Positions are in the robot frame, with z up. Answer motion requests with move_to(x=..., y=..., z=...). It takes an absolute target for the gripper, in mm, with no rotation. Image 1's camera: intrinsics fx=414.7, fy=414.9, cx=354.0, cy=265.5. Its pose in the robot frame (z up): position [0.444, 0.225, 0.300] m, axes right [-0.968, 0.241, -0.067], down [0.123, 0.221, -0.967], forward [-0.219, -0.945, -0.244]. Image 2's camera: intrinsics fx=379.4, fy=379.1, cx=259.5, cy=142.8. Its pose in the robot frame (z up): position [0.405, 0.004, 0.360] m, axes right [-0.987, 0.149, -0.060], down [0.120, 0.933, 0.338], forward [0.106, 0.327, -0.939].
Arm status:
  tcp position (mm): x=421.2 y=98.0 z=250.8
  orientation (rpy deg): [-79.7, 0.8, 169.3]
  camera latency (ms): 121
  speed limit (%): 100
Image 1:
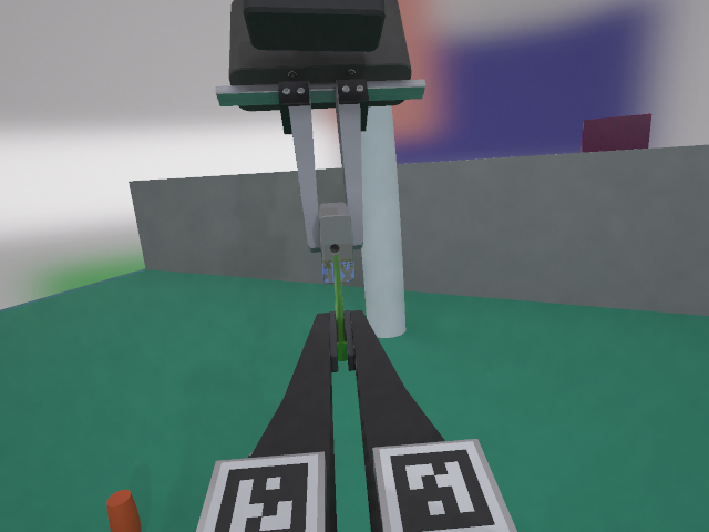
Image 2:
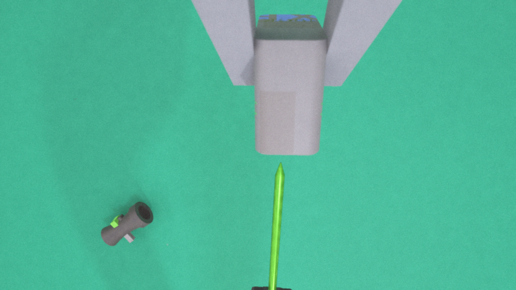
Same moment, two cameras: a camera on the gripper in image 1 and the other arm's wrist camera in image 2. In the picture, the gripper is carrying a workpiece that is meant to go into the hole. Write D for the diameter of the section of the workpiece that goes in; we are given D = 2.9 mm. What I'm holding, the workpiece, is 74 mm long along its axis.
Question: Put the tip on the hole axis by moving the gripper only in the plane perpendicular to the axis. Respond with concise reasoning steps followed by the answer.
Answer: Now at x=421.2 y=98.0 z=250.8
Move by x=0.0 y=-0.2 z=-1.2
x: 421.2 + 0.0 = 421.2
y: 98.0 - 0.2 = 97.8
z: 250.8 - 1.2 = 249.6
Final answer: move_to(x=421.2, y=97.8, z=249.6)
